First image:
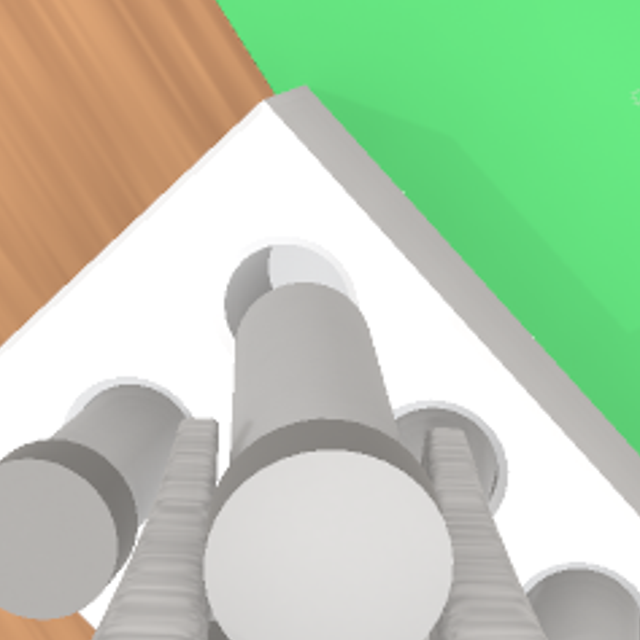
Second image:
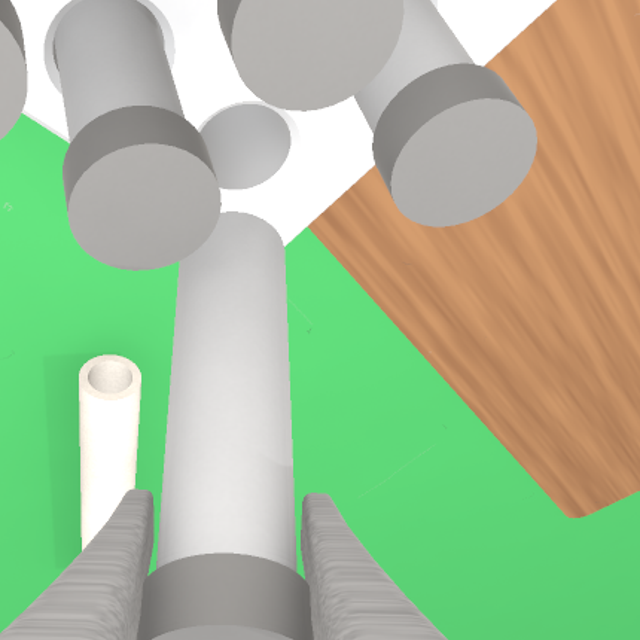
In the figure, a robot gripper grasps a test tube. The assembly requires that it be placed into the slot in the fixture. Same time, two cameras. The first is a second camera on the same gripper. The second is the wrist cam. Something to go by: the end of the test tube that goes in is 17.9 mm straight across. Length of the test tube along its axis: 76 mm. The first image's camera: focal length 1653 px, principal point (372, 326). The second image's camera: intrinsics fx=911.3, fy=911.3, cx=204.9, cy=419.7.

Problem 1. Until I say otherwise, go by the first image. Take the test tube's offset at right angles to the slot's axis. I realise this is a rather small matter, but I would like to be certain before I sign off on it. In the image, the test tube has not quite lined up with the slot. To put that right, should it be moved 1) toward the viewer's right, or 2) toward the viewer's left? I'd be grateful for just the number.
2
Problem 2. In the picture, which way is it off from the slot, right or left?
right
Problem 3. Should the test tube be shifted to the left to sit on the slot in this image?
Yes
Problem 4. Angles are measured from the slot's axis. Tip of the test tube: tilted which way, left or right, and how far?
12° to the left
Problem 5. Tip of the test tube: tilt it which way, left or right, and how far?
12° to the right
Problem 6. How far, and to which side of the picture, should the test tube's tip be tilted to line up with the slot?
12° to the right
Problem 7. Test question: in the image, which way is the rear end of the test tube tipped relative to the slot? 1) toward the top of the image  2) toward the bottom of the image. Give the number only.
2
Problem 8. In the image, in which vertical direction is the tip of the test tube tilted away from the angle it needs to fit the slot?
Up
